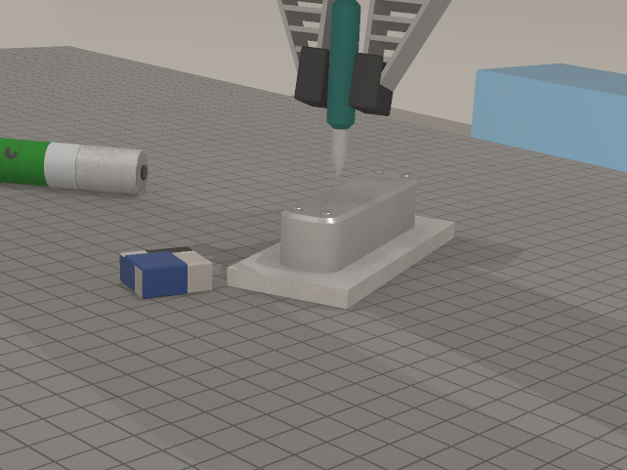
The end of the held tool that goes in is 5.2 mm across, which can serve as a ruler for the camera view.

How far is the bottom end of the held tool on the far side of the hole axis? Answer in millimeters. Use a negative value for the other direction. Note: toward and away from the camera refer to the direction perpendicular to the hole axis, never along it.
+0.3
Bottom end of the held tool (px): x=337, y=177
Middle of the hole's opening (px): x=335, y=202
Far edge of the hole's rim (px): x=335, y=199
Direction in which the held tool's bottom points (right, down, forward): [-0.08, 0.94, 0.34]
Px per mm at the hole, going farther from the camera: 0.7
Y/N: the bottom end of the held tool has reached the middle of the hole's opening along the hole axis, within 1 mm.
No
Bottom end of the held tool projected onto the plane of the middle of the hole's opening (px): x=336, y=201
